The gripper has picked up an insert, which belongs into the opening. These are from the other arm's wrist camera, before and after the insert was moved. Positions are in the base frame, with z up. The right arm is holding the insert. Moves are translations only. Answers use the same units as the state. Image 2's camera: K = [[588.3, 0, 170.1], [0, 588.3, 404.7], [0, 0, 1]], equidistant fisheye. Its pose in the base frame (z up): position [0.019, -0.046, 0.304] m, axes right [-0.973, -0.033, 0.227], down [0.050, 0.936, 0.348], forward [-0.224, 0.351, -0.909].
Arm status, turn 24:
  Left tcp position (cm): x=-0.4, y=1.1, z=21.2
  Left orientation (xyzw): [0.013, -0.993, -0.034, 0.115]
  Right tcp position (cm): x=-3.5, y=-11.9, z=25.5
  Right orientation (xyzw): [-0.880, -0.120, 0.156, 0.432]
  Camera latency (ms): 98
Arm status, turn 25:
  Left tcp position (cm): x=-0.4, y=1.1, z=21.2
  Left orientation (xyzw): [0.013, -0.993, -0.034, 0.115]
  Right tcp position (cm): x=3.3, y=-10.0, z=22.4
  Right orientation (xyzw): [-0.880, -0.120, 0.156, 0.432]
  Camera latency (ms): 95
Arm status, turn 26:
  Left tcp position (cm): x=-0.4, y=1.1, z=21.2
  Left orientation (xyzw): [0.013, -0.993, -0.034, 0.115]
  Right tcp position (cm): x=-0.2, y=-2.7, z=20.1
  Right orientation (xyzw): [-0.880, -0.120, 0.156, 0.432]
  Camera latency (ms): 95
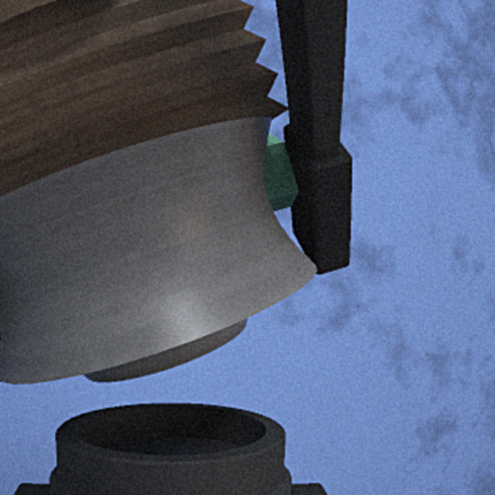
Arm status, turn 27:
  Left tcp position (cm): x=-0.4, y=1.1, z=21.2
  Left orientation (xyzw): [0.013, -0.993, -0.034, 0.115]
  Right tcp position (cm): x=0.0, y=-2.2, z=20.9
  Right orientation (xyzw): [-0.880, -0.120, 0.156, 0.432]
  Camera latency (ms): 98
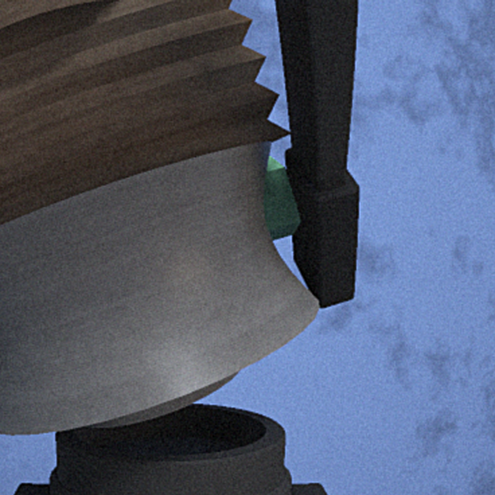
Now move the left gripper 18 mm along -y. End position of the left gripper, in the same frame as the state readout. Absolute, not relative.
x=-0.4, y=-0.7, z=21.2
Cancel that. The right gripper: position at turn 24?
x=-3.5, y=-11.9, z=25.5
